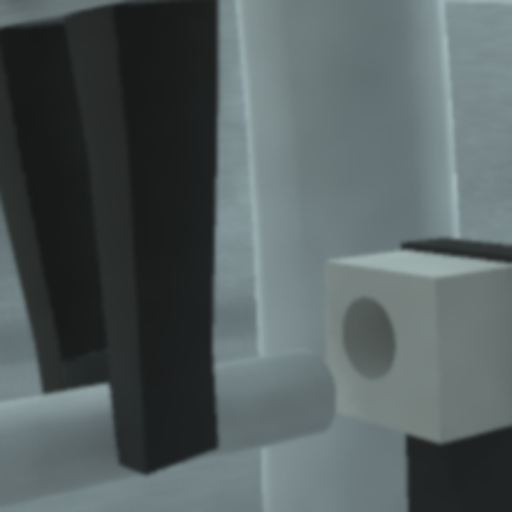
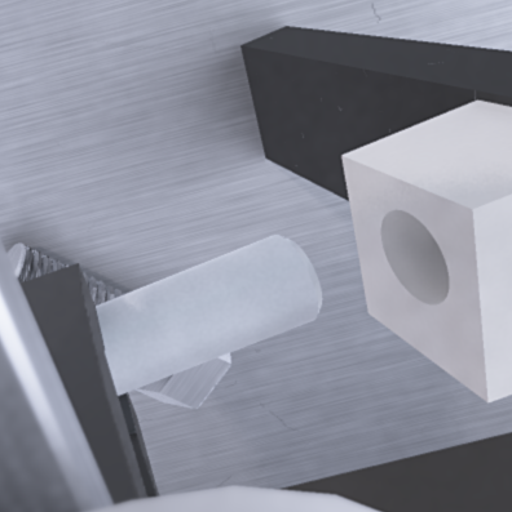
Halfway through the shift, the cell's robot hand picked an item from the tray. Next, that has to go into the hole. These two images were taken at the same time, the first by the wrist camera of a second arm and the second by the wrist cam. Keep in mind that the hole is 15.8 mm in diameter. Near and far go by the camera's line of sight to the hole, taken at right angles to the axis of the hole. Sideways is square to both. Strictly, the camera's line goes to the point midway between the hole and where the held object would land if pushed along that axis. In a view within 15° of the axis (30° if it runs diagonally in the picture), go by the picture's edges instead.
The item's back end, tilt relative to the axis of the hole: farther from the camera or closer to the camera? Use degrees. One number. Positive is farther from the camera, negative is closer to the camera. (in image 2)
0
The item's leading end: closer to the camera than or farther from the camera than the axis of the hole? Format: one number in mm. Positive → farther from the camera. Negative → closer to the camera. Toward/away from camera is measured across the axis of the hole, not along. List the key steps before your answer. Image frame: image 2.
Image 2: leading end at [301, 274], hole at [413, 257]
Image 1: leading end at [316, 390], hole at [368, 338]
Let g be the gap along the axis, d the offset away from image 2's camera, and s the offset downward in image 2
s ≈ -3.9 mm
In image 2 it looks 15.3 mm out along the axis: 0.9 g + 0.44 d + 0.01 s = 15.3
In image 1 it looks 7.5 mm across the axis (down is positive): 0.94 d - 0.33 s = 7.5
Solving: g = 13.8 mm, d = 6.6 mm
Final answer: 6.6
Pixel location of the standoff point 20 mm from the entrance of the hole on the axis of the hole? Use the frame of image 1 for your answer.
[288, 352]
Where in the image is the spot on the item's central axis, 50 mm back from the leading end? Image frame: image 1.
[78, 439]
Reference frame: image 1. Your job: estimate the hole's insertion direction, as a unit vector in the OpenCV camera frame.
[0.79, 0.06, 0.61]
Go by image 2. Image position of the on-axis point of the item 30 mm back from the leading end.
[130, 341]
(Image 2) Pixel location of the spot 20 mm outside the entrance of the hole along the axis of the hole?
[287, 306]
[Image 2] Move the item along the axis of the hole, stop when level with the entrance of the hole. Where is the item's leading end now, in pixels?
[382, 242]
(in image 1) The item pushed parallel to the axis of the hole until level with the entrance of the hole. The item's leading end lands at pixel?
[370, 378]
